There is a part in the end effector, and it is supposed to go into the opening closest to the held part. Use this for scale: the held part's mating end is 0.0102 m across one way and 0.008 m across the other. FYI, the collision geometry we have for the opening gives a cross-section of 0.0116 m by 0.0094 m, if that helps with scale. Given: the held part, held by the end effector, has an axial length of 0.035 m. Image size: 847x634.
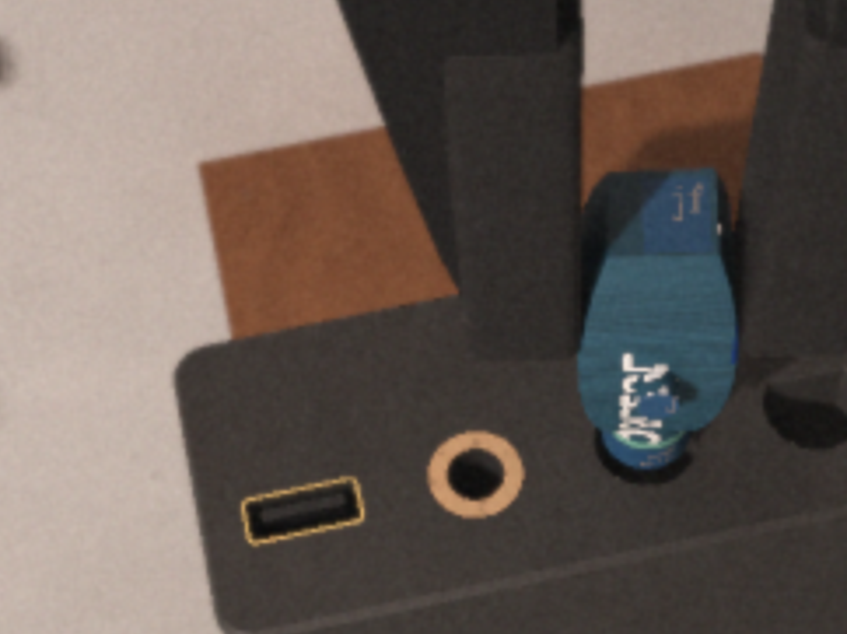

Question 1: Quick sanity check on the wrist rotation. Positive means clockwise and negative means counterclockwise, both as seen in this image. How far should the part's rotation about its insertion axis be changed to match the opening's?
-12°
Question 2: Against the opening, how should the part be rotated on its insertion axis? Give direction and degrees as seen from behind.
Anticlockwise 12°
